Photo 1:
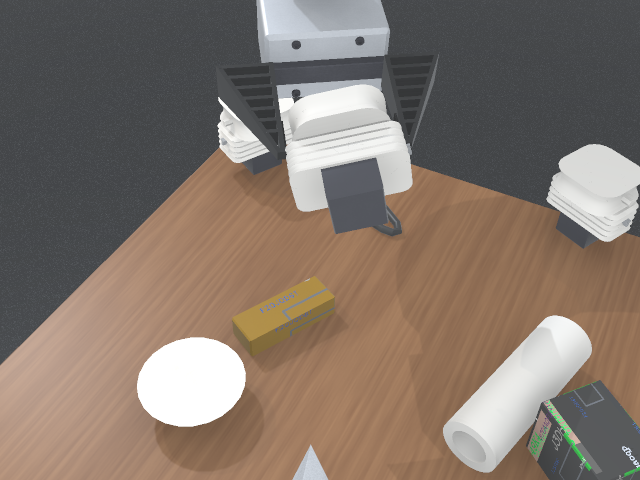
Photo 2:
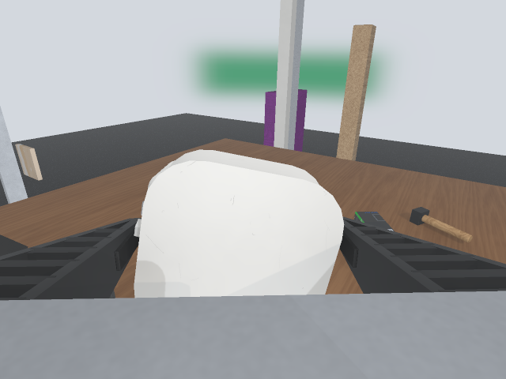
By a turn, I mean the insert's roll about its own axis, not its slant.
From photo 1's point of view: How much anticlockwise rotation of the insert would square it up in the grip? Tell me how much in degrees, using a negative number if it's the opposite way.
-11
